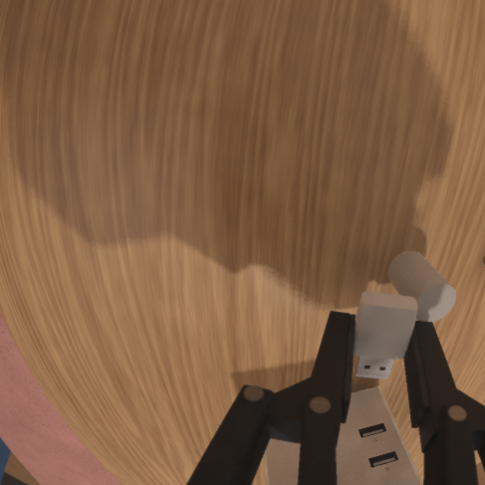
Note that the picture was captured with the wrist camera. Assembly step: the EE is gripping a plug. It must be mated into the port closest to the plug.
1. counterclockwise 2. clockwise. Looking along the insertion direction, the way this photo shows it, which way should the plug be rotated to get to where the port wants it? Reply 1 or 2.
1
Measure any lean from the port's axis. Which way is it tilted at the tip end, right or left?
left
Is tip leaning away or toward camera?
toward
